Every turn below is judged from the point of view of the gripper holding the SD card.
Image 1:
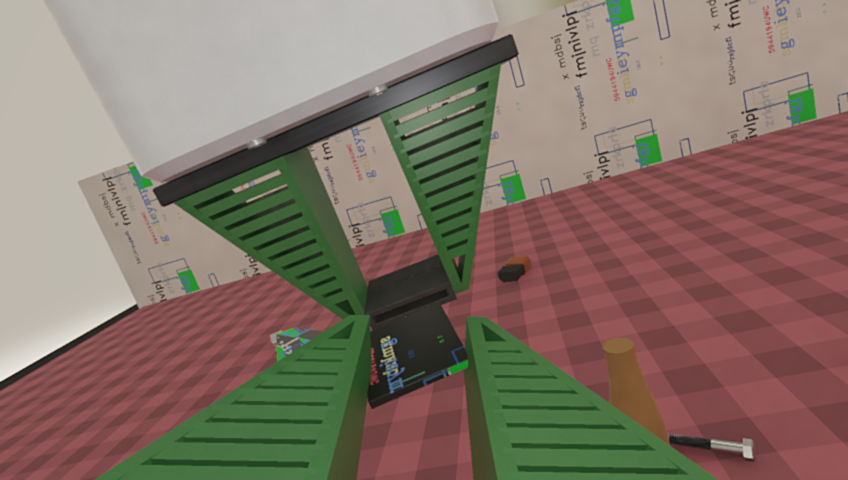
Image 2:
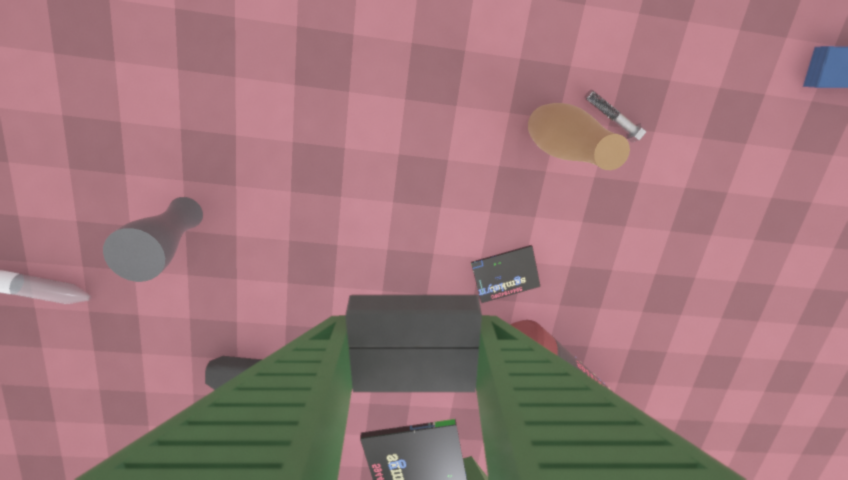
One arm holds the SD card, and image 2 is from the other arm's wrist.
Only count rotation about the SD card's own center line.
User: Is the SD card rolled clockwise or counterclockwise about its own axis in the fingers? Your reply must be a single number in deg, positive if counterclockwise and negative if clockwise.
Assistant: 21
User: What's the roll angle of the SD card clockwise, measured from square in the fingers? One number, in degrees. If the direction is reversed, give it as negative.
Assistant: -21
